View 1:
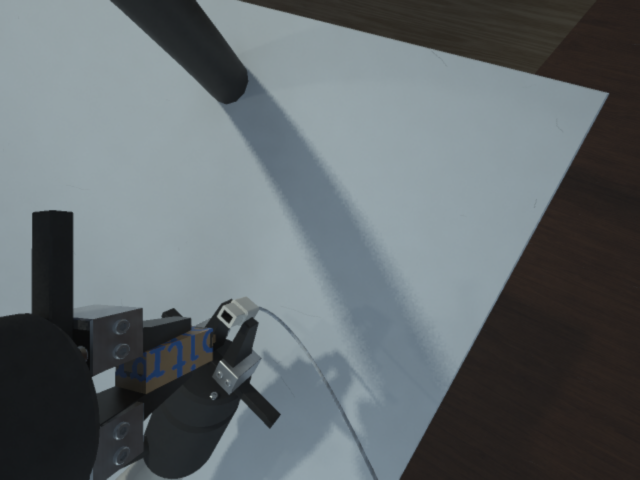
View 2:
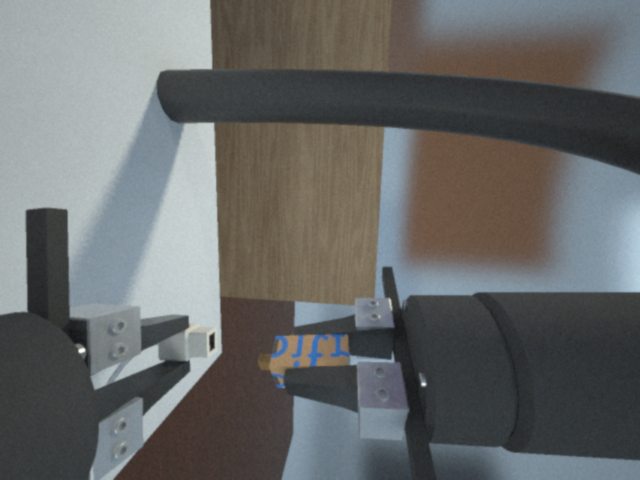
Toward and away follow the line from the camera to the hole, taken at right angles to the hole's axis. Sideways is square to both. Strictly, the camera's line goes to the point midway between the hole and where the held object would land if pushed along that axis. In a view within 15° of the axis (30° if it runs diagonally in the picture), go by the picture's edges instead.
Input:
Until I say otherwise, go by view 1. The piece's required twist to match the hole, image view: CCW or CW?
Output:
CW
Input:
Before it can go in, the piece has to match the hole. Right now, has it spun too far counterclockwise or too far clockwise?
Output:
counterclockwise
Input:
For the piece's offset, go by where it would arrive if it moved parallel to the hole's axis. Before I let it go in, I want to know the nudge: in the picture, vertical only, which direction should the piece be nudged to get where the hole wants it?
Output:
Up
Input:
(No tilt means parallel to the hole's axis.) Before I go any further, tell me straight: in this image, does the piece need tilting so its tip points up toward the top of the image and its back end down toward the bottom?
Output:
Yes
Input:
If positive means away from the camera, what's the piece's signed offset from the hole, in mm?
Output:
-5.8 mm
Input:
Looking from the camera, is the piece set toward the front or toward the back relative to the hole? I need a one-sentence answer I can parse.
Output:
It is set toward the front.
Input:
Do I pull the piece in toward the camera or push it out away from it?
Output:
Push it out away from the camera, 5.8 mm.
